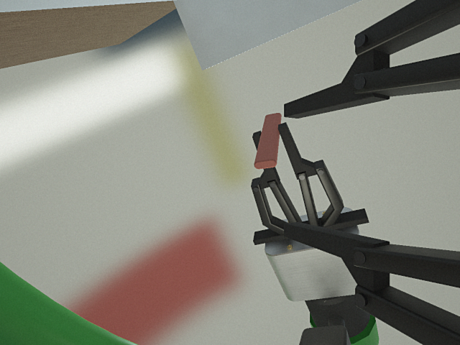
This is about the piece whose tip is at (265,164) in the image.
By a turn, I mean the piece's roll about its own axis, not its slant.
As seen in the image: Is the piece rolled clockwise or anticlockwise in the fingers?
Clockwise

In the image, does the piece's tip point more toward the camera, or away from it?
Toward

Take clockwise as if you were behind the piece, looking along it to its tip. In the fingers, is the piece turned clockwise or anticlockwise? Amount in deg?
Anticlockwise, 9°

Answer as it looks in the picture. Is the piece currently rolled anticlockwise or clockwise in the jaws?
Clockwise

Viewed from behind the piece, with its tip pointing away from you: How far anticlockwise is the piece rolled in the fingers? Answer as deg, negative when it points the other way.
9
